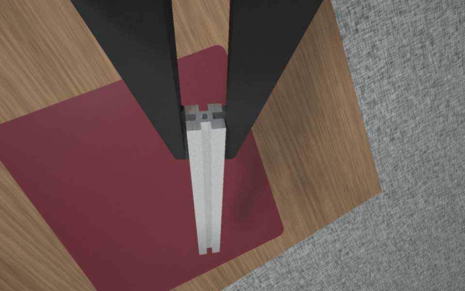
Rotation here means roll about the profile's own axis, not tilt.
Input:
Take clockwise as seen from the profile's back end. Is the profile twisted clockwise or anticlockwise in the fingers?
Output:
Anticlockwise
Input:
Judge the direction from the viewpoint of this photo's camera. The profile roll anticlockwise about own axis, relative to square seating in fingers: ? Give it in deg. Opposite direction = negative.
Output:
6
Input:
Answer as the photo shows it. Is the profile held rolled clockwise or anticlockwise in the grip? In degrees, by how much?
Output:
Anticlockwise, 6 degrees
